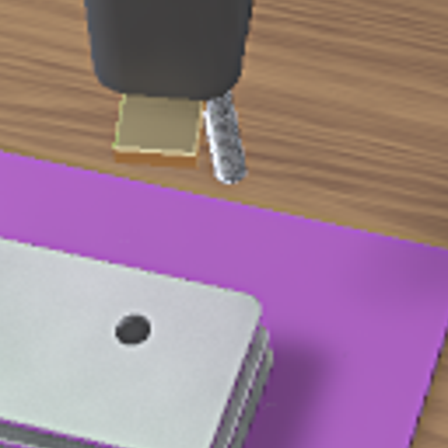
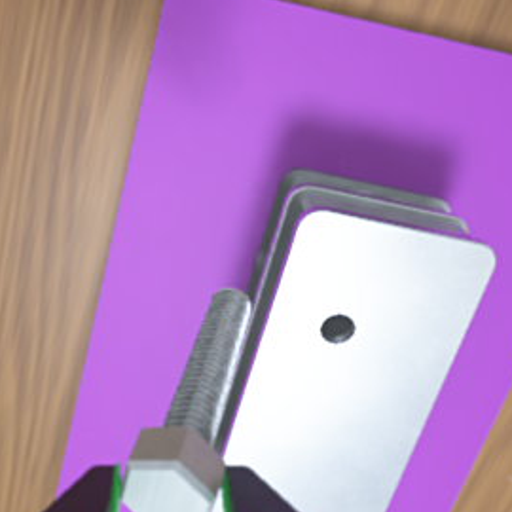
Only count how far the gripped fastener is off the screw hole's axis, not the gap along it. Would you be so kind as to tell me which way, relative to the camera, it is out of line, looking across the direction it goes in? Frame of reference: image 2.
Toward the camera
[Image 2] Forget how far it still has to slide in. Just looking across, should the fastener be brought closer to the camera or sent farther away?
farther away
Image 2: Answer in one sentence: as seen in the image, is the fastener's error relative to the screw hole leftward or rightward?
Its error is leftward.
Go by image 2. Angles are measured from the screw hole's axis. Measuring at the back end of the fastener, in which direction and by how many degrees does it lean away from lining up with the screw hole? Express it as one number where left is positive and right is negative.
+16°
